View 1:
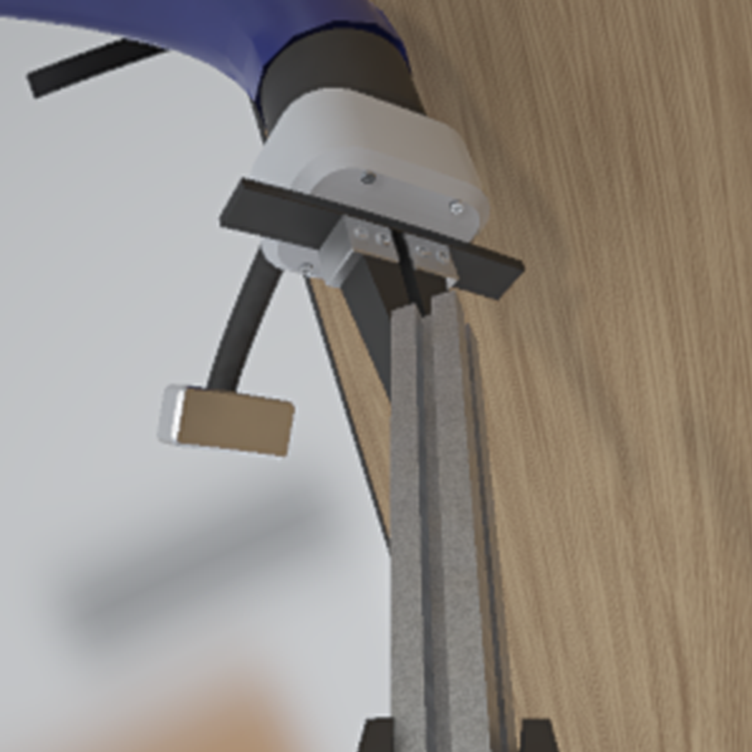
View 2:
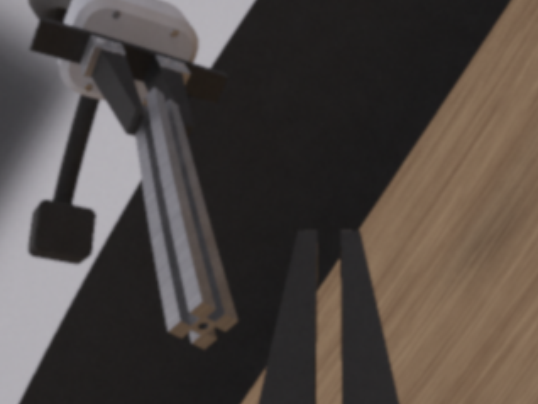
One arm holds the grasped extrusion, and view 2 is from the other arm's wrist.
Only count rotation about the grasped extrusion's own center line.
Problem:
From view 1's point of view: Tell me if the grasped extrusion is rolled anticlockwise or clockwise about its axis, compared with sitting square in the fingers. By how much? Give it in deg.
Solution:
20.4 degrees anticlockwise
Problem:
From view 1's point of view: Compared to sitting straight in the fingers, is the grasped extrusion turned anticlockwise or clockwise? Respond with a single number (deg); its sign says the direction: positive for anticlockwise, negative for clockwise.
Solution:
20.4
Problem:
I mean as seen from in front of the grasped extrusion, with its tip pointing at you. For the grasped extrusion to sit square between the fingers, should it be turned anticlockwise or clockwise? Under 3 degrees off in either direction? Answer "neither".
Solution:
Anticlockwise
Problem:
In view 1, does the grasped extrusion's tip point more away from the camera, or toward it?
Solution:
Away
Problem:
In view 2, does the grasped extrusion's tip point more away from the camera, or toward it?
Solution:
Toward
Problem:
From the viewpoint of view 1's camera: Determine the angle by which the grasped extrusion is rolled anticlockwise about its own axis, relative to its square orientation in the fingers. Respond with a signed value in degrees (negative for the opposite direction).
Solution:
20.4
